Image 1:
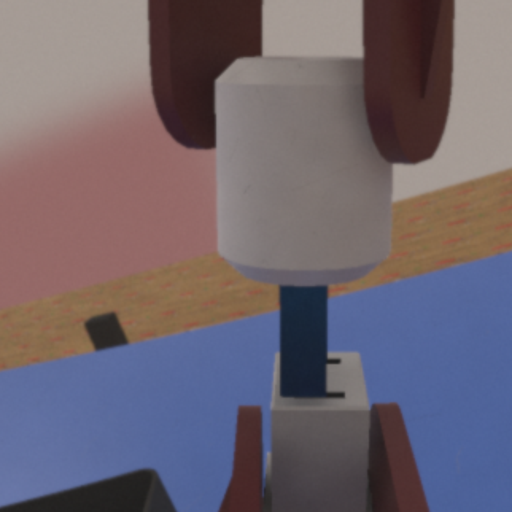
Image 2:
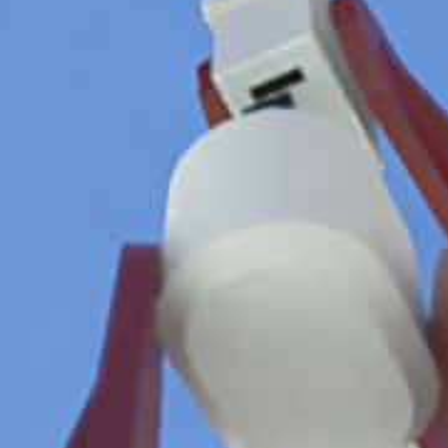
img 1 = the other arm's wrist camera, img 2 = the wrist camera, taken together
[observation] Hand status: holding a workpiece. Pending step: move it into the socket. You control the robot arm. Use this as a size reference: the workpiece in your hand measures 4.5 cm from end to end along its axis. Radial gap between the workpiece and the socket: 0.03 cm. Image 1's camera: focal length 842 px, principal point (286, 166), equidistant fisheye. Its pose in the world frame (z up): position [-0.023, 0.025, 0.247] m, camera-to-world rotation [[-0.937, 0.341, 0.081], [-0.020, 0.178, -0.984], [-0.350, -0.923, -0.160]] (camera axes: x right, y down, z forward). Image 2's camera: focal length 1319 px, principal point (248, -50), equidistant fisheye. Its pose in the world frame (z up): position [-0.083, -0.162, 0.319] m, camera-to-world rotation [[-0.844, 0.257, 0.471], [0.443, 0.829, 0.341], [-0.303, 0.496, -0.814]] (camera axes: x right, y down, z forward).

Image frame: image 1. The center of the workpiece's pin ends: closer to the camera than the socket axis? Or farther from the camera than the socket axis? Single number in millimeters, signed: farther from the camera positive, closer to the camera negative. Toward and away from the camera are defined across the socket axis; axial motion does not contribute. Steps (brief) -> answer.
Image 1: leading end at (304, 378), socket at (318, 377)
Image 2: leading end at (290, 144), socket at (300, 126)
Let g be the gap along the axis, d the offset away from image 1's camera, and s the offset to the right in image 1
s ≈ -2.1 mm
In image 1 it looks -0.2 mm out along the axis: 0.92 g + 0.39 d = -0.2
In image 2 it looks 2.2 mm out along the axis: 0.47 g - 0.82 d - 0.32 s = 2.2
Solving: g = 0.5 mm, d = -1.6 mm
=> -1.6
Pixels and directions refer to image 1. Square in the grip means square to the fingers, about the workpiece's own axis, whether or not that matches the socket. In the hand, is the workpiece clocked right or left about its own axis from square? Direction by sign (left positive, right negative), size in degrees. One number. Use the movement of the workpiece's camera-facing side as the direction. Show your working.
Across its leading end, its midline runs from (282, 378) to (326, 378)
Square in the fingers, that would run from (285, 374) to (324, 382)
So it's rolled about 26° right
=> -26
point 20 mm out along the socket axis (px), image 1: (320, 243)
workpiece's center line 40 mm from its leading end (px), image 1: (305, 96)
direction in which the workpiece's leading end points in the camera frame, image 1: [0.00, 0.99, 0.15]
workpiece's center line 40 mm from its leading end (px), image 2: (300, 345)
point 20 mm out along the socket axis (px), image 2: (305, 213)
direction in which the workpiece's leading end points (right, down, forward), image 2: [0.00, -0.35, 0.94]
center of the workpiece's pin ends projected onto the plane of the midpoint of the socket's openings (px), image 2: (290, 143)
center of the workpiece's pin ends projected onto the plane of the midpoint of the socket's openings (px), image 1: (304, 381)
